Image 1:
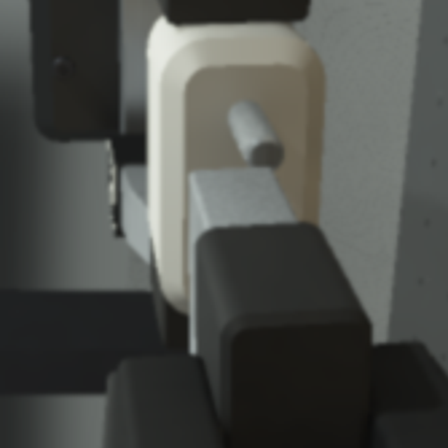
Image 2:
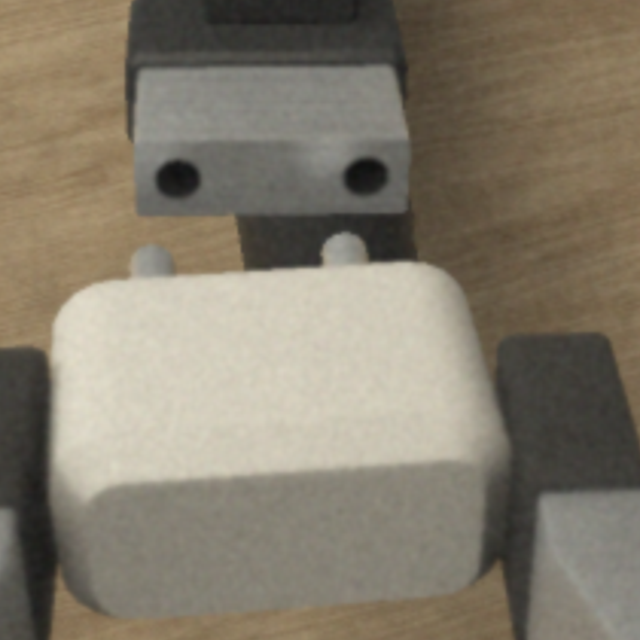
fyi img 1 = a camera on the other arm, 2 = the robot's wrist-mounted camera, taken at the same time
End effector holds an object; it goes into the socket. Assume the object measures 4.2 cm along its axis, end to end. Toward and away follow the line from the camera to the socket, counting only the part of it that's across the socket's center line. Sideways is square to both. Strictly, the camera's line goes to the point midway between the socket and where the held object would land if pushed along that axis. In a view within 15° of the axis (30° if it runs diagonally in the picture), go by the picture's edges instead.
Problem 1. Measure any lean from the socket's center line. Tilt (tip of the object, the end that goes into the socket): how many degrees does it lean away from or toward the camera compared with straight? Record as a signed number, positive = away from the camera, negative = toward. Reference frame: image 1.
-3°
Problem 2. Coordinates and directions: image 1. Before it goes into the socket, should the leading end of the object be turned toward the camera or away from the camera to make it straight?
away
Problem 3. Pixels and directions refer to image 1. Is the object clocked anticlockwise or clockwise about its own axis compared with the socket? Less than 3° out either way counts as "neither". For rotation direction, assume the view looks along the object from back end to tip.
neither
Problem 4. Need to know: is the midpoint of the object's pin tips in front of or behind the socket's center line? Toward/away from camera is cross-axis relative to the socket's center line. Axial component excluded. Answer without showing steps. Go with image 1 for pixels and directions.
in front
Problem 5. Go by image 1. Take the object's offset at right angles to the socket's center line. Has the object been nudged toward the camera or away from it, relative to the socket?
Toward it
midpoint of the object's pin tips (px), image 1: [262, 237]
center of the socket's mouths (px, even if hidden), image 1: [230, 289]
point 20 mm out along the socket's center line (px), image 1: [206, 214]
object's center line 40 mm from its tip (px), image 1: [218, 131]
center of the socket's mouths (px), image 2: [272, 177]
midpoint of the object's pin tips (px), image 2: [247, 254]
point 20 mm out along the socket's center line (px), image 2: [280, 287]
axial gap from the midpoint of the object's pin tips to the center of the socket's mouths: 7.0 mm
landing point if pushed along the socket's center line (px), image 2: [246, 217]
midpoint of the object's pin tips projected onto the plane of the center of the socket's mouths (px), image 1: [274, 265]
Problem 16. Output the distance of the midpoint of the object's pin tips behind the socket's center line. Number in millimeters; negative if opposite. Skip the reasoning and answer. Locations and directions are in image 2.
4.5
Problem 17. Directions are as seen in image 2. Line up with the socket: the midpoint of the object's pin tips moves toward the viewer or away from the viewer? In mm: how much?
toward, 4.5 mm
